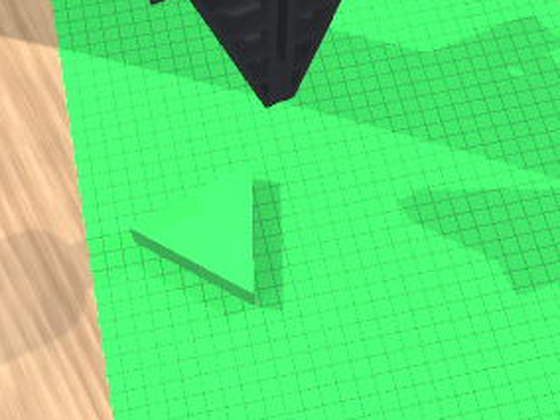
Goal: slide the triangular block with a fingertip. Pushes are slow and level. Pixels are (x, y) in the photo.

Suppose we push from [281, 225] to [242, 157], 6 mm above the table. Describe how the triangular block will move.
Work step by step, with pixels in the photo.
In the photo, it goes mostly up.
The center of mass is at [212, 233].
The push's line passes right of the center of mass.
Pushing up, right of the center of mass, turns it counterclockwise.
Answer: It slides, and turns counterclockwise by about 20° (seen from above).
